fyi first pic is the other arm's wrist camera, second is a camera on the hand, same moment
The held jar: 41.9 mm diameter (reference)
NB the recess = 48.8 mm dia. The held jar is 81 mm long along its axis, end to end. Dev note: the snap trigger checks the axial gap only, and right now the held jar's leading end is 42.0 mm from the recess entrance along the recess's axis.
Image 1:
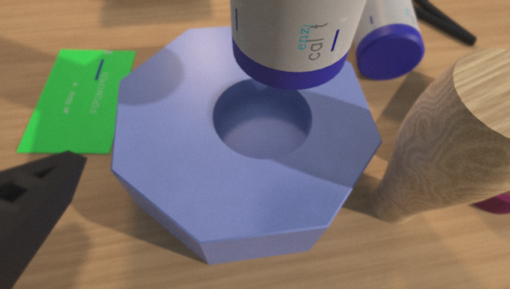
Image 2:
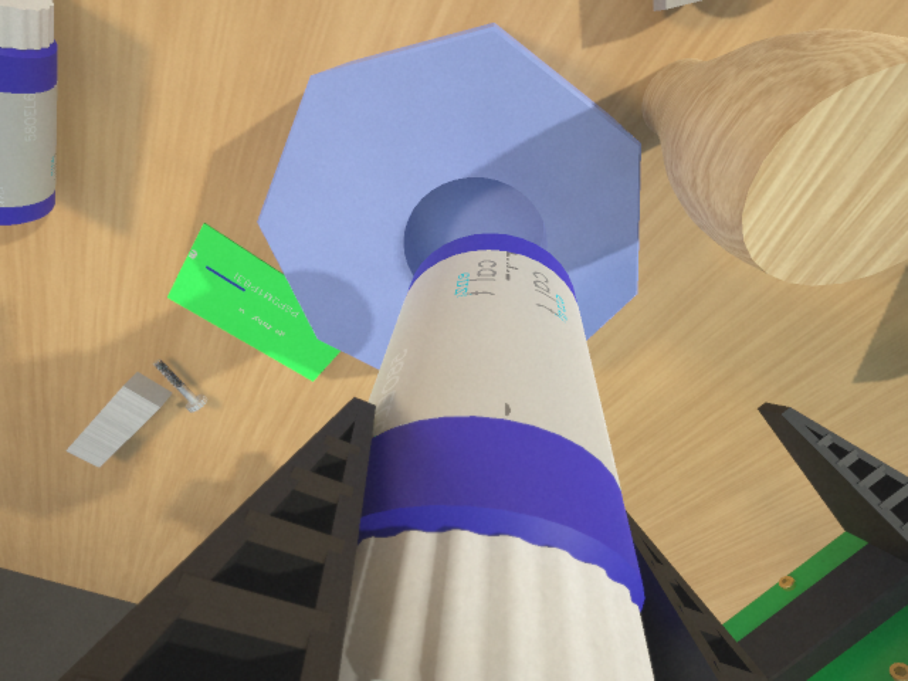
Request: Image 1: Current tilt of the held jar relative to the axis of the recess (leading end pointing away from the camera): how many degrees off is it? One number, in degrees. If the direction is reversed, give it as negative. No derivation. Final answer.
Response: -1.0

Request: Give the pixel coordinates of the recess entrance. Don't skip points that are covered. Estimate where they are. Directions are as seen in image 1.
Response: [262, 115]

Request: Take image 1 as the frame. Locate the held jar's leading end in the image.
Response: [288, 51]

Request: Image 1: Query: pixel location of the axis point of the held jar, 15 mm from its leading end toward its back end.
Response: [293, 16]

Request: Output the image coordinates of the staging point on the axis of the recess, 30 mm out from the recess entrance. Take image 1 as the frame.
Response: [267, 71]

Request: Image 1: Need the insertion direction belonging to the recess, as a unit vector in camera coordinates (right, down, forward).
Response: [-0.04, 0.51, 0.86]

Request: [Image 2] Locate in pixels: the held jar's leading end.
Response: [490, 306]

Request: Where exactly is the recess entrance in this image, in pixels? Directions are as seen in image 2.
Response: [474, 249]

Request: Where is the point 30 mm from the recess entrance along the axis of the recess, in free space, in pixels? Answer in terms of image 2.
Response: [470, 296]

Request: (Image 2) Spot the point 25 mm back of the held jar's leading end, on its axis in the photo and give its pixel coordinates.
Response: [486, 373]

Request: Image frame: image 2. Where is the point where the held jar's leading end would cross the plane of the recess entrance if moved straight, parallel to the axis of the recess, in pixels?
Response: [491, 236]

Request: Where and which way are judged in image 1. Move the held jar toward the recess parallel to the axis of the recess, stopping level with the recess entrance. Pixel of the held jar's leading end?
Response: [277, 117]
